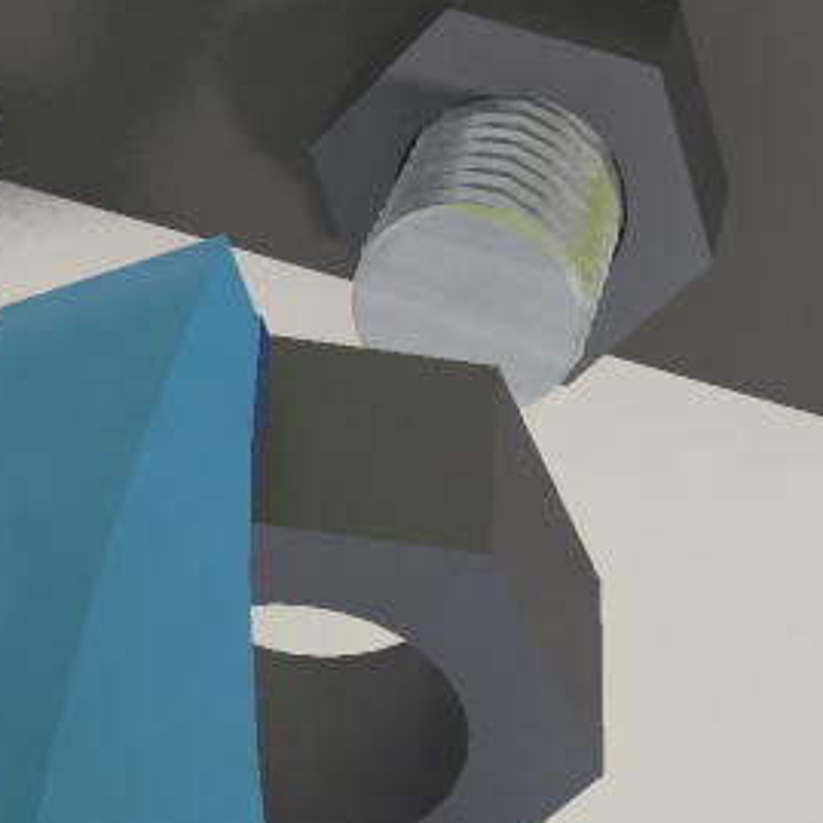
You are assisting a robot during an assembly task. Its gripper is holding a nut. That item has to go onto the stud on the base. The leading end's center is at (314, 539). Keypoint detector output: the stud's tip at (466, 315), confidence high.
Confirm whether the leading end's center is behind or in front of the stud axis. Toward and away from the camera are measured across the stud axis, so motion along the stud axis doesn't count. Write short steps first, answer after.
Leading end at (314, 539), stud at (466, 315)
Gap along the axis ≈ 44.4 mm
Pushed straight on, it lands at (444, 244)
Its miss has a component of 57.1 px toward the viewer
Scale that way ≈ 11.11 px/mm
Offset = 57.1 / 11.11 = 5.1 mm
Final answer: In front
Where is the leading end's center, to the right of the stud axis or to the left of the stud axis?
Left
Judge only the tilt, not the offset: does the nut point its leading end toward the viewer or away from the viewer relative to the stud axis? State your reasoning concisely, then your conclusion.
If it were straight, the nut would be seen about 35° from end-on
It's seen about 42° from end-on
Its rear end leans 42 - 35 = 7° away from the viewer, so its leading end points toward the viewer
Final answer: Toward
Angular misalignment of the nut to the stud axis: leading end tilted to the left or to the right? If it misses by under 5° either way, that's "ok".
Left
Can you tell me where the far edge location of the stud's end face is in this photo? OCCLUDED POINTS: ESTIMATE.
(428, 404)
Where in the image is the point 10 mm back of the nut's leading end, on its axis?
(301, 650)
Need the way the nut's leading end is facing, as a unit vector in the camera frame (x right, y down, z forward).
[0.06, -0.66, 0.75]
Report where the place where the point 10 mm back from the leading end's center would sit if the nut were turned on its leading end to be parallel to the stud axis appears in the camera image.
(276, 627)
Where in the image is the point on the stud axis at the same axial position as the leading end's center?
(344, 622)
